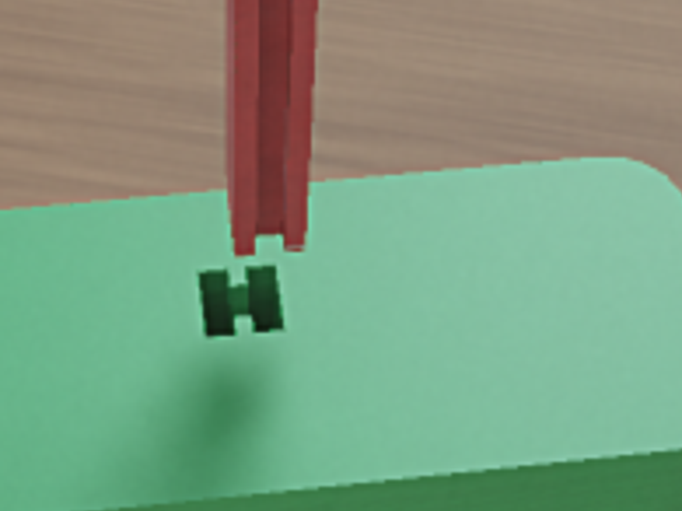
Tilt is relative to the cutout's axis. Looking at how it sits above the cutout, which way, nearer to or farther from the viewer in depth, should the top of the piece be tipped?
Away from the viewer
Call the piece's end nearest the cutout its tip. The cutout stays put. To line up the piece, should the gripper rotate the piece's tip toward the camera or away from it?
Rotate the tip 3° toward the camera.
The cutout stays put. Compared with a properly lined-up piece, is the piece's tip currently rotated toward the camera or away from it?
The tip is rotated 3° away from the camera.
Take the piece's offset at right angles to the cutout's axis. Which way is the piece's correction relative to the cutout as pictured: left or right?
Left
